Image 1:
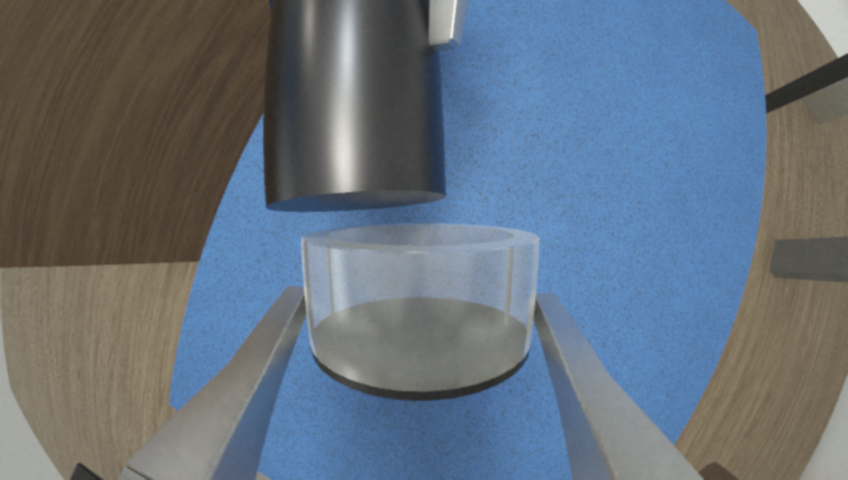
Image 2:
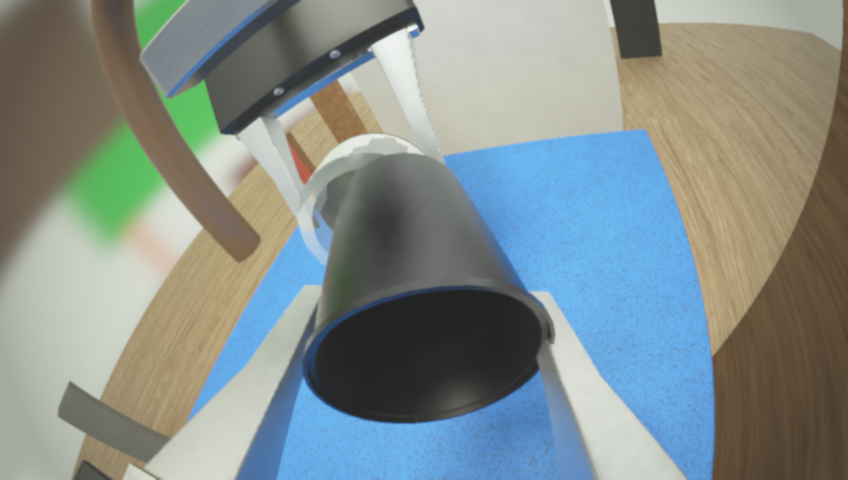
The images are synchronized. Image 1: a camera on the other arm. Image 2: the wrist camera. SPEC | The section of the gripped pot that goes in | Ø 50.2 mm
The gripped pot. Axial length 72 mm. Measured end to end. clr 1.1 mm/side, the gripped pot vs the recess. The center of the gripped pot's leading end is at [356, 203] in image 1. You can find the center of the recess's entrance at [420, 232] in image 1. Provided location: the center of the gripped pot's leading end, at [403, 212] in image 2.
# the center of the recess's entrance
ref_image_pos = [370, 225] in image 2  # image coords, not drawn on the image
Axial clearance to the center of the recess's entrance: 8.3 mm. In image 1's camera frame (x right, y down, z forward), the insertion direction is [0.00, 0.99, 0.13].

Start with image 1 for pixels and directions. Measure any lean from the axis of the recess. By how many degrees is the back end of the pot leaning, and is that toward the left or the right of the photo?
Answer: 3°, toward the left.

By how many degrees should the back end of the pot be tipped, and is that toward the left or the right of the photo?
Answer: 3°, toward the right.

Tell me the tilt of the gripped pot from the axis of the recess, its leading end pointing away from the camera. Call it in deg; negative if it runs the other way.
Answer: -6
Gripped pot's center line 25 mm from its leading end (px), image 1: [353, 118]
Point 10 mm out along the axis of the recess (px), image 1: [420, 196]
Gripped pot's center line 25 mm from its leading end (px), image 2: [410, 251]
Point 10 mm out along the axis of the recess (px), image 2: [367, 237]
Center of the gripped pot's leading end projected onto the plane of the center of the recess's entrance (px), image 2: [403, 203]
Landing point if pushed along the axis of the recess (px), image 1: [356, 233]

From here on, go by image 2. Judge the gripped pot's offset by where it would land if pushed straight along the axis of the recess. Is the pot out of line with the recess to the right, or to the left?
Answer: right

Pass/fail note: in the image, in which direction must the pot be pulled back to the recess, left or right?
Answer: Left
